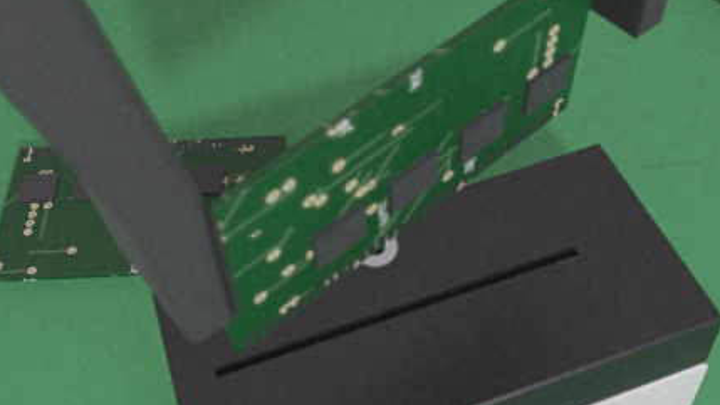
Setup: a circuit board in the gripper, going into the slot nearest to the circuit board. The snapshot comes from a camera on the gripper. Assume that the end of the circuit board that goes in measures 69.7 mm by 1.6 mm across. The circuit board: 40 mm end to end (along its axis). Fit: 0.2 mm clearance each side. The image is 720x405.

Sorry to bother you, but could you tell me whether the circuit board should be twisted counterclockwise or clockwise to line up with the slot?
Clockwise
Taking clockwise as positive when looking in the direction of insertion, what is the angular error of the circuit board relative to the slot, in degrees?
-19°
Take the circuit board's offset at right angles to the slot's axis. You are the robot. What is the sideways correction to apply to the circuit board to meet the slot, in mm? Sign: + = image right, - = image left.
-1.8 mm
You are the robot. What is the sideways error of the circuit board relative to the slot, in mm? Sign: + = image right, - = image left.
+1.8 mm
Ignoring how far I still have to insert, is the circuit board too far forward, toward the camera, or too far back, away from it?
It's too far back.
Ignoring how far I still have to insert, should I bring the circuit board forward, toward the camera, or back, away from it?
I should bring it forward.
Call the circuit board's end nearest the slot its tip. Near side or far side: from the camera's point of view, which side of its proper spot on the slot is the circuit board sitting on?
Far side
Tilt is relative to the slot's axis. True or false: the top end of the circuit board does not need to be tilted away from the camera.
False
